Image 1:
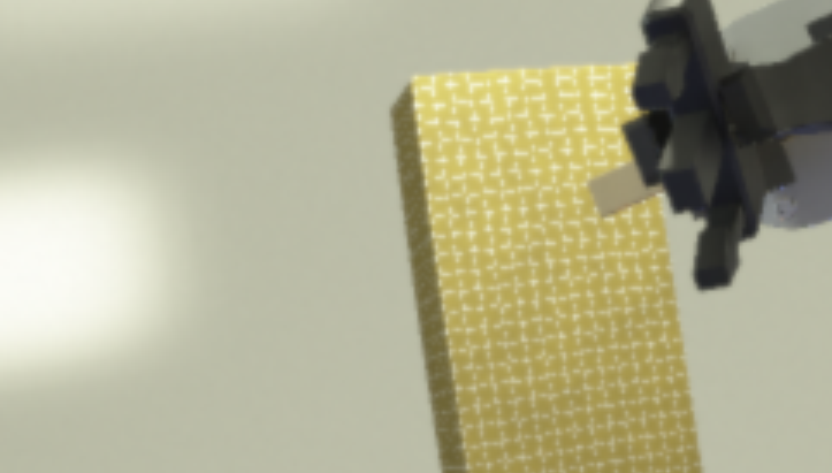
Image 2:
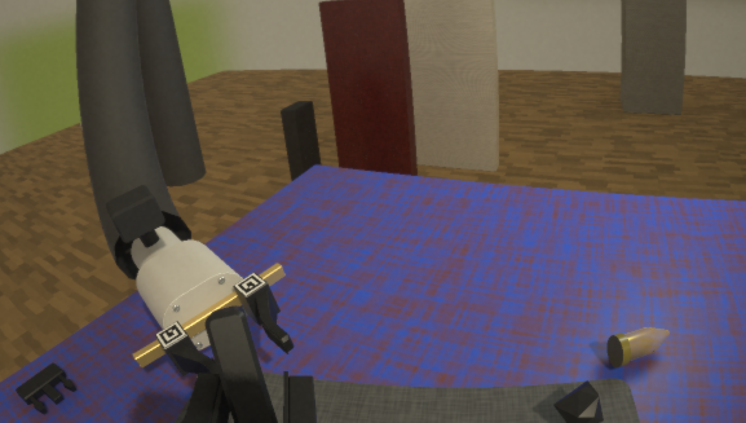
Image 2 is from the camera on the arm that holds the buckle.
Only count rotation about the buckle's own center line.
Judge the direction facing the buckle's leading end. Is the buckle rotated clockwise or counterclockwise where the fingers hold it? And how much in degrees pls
15 degrees clockwise

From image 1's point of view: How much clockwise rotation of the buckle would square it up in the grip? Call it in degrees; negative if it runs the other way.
-15

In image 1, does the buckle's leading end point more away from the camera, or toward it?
Toward
